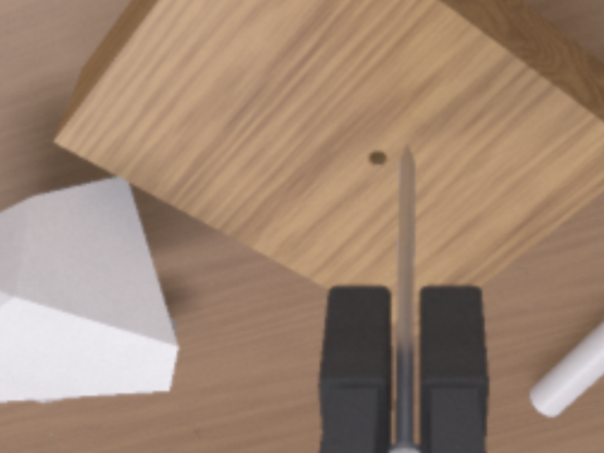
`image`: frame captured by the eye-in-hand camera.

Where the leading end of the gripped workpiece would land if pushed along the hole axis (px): (407, 138)
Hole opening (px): (378, 159)
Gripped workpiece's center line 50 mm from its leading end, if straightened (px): (410, 354)
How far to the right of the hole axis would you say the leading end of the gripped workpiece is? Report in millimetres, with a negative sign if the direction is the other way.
5.4
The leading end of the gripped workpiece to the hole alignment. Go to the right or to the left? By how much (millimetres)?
Left, 5.4 mm
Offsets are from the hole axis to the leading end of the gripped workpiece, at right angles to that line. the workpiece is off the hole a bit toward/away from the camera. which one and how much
toward, 4.9 mm
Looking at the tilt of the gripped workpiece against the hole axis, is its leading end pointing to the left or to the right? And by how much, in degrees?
Right, 1°
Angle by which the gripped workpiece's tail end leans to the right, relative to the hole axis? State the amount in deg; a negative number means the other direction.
-1
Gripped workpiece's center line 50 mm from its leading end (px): (405, 381)
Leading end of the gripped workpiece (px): (407, 145)
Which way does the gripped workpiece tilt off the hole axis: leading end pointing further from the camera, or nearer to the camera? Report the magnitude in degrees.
Nearer, 8°
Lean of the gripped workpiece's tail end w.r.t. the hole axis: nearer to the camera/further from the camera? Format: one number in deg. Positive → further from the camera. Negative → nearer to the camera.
8
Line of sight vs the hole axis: 39°
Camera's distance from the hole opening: 19.3 cm
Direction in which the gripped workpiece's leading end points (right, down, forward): [0.00, -0.79, 0.61]
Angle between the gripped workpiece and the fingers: 15°
